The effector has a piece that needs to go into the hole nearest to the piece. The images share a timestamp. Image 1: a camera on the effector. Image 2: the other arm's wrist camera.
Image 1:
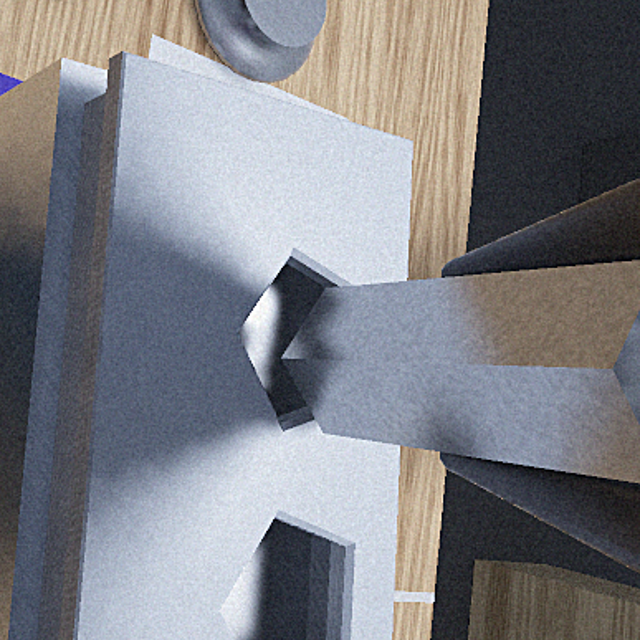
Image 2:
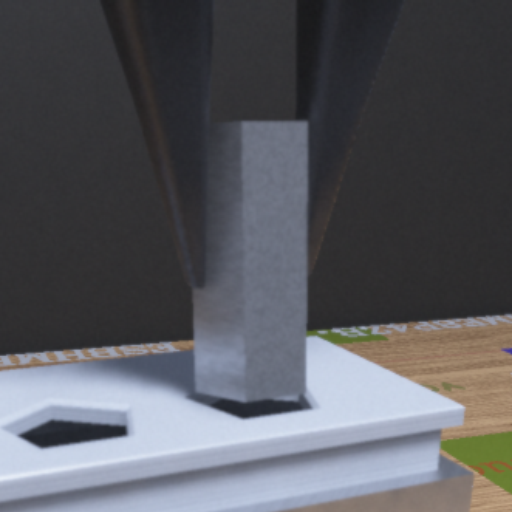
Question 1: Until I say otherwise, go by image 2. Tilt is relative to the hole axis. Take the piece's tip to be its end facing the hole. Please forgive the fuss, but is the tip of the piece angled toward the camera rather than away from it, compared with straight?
Yes

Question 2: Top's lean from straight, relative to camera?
5° away from the camera.

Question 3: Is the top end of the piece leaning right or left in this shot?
Left.

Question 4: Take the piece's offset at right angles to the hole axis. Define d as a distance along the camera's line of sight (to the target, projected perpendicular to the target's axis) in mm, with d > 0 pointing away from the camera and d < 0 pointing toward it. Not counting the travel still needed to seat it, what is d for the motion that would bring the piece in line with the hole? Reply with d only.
5
